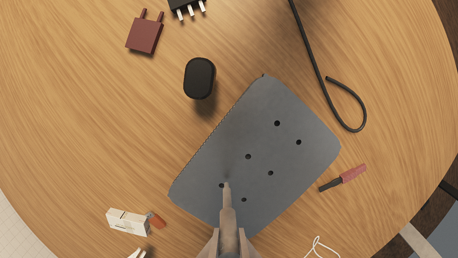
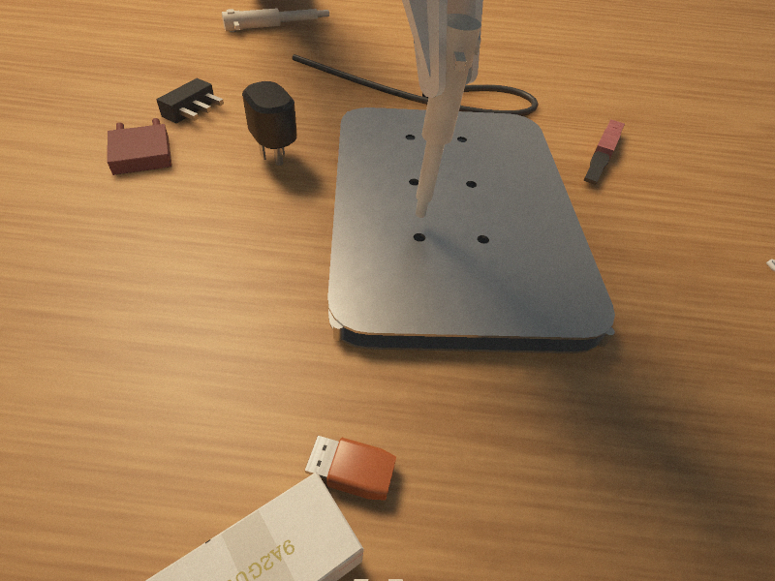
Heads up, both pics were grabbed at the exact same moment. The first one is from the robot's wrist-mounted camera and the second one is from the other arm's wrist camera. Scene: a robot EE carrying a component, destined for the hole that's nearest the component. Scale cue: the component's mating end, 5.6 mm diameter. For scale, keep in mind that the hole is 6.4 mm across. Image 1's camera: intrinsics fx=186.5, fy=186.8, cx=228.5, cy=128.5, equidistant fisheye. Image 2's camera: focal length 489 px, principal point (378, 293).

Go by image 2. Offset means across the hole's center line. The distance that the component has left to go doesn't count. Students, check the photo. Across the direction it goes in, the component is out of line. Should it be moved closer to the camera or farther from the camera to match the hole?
Closer
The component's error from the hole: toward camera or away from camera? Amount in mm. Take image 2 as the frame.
Away from camera, 9 mm.
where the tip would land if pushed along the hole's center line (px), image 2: (418, 225)
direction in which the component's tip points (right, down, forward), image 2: [-0.10, 0.64, 0.76]
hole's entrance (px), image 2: (419, 237)
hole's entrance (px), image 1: (221, 185)
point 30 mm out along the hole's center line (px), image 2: (426, 190)
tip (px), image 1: (226, 184)
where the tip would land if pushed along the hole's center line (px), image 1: (226, 180)
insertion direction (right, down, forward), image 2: [-0.05, 0.64, 0.76]
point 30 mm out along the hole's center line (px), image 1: (220, 201)
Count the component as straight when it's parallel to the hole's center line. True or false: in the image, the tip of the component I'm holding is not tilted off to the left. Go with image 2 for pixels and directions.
False
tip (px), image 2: (420, 214)
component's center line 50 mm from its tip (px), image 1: (227, 215)
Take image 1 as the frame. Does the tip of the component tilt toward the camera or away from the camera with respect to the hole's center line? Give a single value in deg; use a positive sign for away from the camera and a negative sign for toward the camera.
-2
